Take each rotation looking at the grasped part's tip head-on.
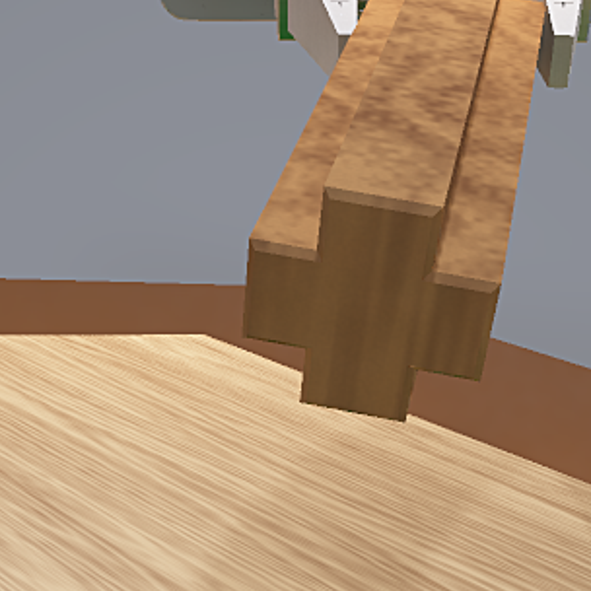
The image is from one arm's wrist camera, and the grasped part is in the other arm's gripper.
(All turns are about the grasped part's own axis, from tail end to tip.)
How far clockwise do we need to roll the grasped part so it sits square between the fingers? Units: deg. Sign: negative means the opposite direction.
-5
